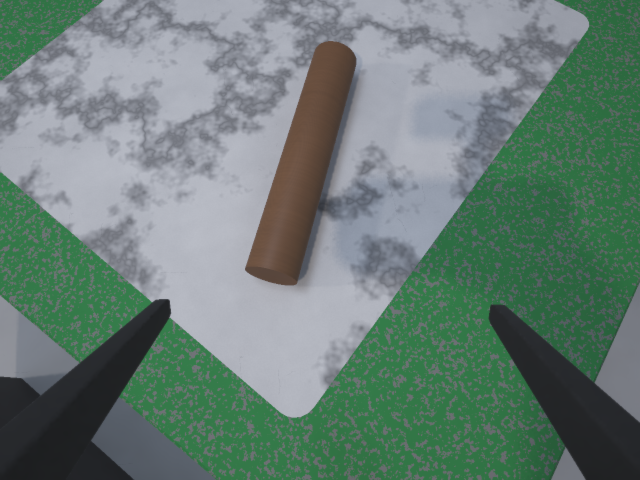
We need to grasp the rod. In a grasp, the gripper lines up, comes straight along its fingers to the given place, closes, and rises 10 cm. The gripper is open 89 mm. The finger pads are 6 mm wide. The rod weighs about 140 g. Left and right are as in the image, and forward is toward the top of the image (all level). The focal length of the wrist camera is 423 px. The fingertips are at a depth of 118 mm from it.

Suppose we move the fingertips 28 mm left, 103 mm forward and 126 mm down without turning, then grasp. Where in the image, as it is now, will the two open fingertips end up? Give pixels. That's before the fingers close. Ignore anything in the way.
[214, 190] and [351, 191]

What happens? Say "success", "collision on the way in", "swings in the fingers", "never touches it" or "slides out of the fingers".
slides out of the fingers

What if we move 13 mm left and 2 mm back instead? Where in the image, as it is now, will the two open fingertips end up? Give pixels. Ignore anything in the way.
[122, 314] and [442, 320]

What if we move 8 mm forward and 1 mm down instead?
[175, 280] and [483, 285]
